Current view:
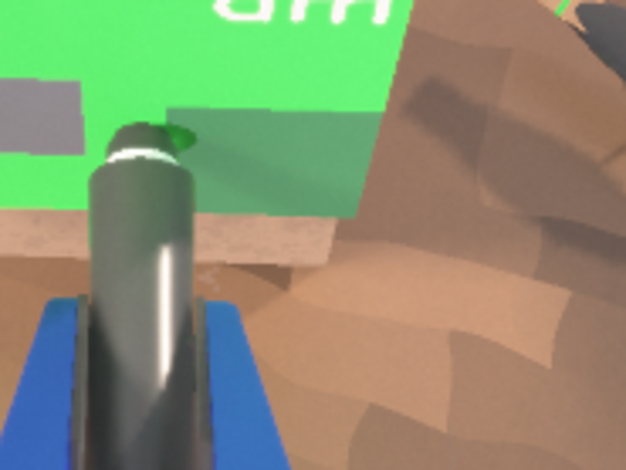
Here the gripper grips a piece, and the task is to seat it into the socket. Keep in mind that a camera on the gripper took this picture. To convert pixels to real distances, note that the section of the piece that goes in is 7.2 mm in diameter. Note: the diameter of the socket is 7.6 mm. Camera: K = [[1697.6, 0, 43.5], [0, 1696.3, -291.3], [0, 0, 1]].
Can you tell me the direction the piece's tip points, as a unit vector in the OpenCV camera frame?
[0.04, -0.71, 0.70]
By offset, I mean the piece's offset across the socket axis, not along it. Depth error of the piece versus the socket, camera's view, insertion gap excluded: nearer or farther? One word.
nearer
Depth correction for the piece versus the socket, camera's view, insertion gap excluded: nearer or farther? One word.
farther
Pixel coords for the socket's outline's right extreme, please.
(197, 139)
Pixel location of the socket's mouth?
(158, 138)
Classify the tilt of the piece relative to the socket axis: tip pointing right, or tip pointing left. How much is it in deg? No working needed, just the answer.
1° left
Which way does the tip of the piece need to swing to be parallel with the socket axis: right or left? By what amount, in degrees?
1° right
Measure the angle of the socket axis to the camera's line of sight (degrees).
67
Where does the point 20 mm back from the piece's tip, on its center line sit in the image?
(141, 332)
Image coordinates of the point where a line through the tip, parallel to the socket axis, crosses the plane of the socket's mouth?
(141, 131)
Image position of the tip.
(141, 136)
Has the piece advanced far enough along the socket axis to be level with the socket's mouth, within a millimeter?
yes
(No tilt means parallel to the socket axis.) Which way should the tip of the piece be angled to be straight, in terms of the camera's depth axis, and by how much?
Toward the camera, 8°
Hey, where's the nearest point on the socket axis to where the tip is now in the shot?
(158, 143)
